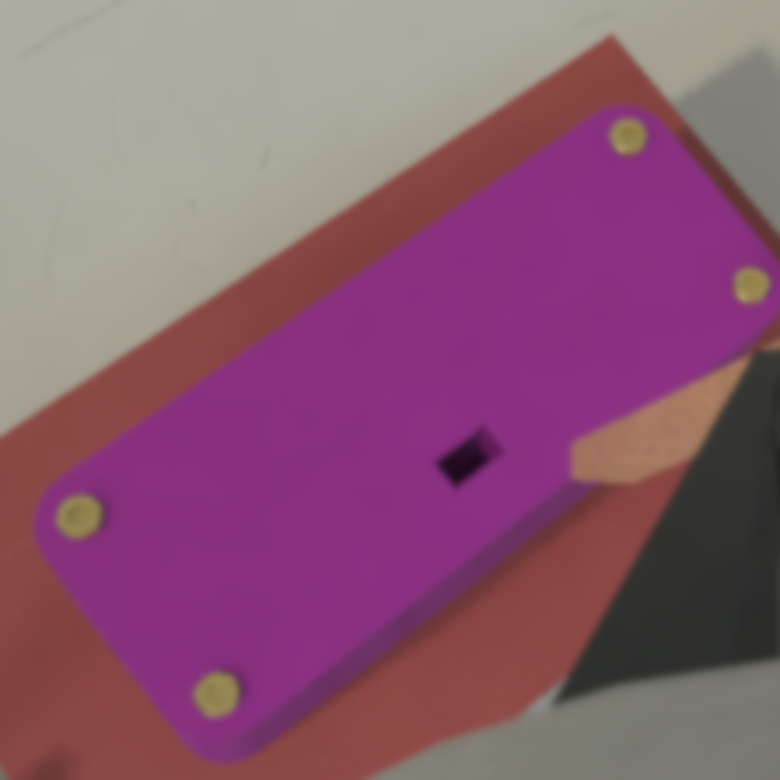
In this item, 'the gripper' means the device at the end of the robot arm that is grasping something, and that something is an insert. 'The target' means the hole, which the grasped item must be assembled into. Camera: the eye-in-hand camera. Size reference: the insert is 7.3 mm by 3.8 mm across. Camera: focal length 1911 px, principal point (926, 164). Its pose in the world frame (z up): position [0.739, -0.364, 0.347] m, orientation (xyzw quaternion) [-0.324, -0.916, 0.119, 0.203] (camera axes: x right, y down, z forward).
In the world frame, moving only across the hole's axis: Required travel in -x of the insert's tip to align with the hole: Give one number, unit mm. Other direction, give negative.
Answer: -3

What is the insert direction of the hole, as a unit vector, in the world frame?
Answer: [0.00, 0.00, -1.00]

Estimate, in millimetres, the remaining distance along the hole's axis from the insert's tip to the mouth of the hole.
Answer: Unclear from nearly end-on: probably 29 to 55 mm. A side view would settle it.

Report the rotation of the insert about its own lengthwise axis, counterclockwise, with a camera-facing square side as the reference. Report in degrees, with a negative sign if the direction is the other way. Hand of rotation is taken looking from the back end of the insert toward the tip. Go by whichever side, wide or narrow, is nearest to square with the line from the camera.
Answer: -25.6
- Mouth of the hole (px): (471, 455)

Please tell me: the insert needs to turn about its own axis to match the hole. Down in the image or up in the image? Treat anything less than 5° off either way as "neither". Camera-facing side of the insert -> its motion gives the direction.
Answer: Down

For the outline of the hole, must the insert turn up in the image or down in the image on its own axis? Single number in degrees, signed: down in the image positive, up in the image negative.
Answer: 37.2
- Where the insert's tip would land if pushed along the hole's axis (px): (558, 526)

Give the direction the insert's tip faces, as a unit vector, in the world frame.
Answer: [0.32, -0.20, -0.93]
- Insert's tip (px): (601, 464)
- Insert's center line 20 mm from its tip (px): (702, 416)

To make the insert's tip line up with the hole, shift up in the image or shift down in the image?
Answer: Up

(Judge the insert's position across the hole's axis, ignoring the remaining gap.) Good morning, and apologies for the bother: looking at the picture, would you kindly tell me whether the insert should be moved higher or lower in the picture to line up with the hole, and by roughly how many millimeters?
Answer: Higher, by 8 mm
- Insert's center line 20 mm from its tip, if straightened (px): (630, 421)

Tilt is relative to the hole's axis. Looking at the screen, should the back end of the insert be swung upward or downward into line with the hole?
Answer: downward

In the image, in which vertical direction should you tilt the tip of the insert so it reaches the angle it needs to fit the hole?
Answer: Up
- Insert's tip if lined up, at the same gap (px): (499, 382)
